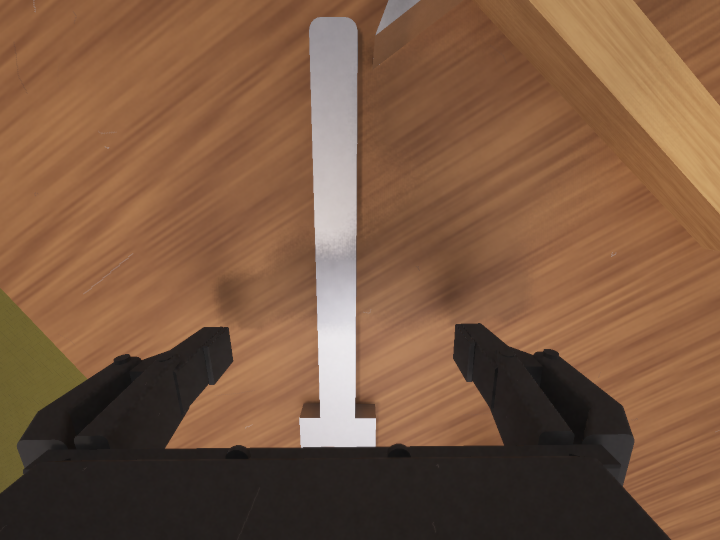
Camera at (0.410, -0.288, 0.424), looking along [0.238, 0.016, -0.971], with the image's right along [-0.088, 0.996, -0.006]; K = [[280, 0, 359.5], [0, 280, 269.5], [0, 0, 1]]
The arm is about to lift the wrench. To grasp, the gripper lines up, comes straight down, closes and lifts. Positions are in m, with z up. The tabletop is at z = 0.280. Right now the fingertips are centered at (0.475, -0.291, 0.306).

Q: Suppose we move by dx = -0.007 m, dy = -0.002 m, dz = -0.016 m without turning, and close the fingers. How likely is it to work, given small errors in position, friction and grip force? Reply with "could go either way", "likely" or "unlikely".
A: could go either way
